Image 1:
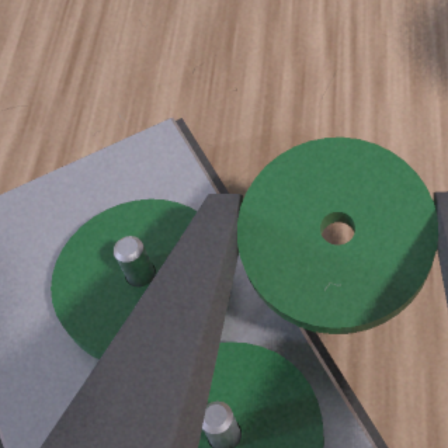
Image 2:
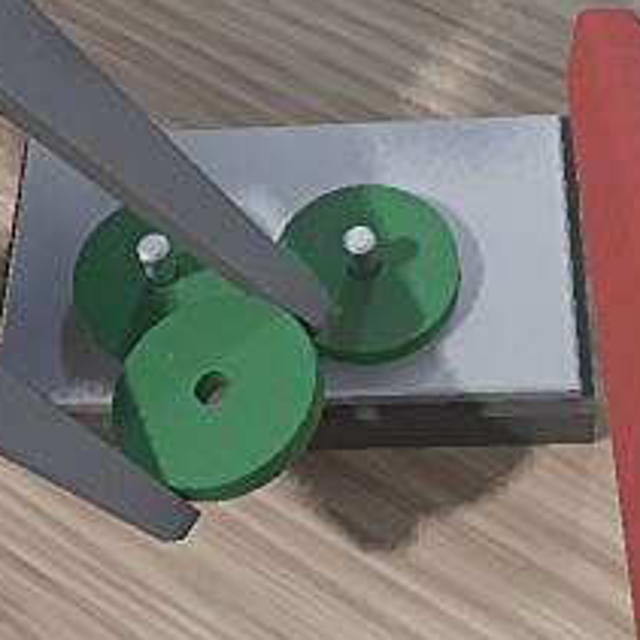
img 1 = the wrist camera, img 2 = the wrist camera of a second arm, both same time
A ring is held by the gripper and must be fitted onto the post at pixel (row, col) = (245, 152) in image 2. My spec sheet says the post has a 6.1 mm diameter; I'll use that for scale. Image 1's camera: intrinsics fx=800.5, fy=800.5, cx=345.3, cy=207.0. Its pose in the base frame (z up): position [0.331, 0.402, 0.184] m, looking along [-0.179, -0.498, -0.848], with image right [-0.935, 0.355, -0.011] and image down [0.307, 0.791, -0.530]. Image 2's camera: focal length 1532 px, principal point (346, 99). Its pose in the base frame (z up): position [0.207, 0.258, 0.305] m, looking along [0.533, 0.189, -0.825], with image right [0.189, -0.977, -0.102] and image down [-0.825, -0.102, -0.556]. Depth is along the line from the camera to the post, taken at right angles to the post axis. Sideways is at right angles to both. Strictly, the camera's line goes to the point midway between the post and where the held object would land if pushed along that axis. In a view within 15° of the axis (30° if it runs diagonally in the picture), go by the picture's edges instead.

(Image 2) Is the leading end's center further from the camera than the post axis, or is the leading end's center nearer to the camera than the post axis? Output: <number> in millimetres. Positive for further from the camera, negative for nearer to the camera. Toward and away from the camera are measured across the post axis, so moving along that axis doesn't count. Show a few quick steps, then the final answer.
Image 2: leading end at (223, 403), post at (152, 245)
Image 1: leading end at (338, 238), post at (215, 415)
Let g be the gap along the axis, d the offset away from image 2's camera, and s the offset to the right in image 2
s ≈ 0.5 mm
In image 2 it looks -31.8 mm out along the axis: 0.52 g + 0.85 d = -31.8
In image 1 it looks 19.4 mm out along the axis: 0.34 g - 0.42 d + 0.84 s = 19.4
Solving: g = 5.5 mm, d = -40.8 mm
=> -40.8
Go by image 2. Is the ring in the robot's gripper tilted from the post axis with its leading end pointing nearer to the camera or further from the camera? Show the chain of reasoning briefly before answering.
If it were straight, the ring would be seen about 25° from end-on
It's seen about 35° from end-on
Its tail end leans 35 - 25 = 10° further from the camera, so its leading end points nearer to the camera
=> Nearer
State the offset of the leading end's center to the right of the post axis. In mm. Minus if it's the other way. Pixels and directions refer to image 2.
0.5
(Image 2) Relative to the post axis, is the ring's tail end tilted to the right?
No
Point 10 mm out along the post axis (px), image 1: (206, 397)
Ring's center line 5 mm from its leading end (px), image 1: (337, 230)
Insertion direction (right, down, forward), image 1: [0.01, 0.53, 0.85]
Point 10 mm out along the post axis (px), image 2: (141, 220)
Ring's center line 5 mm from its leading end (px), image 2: (214, 390)
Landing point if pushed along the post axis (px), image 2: (229, 415)
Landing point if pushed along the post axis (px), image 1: (338, 252)
